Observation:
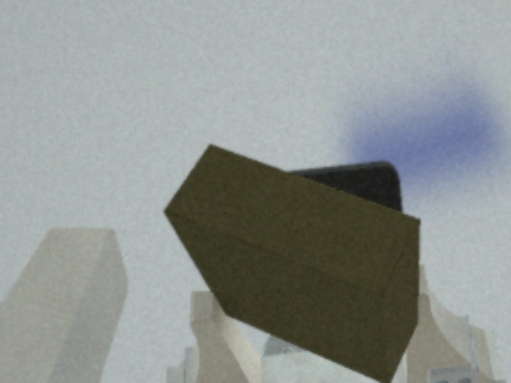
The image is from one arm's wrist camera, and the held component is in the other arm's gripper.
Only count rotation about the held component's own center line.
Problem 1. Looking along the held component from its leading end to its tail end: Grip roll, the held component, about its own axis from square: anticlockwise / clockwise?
Clockwise

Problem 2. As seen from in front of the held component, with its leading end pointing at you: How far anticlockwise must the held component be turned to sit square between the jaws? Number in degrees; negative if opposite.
31

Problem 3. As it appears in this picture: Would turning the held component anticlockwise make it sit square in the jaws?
Yes
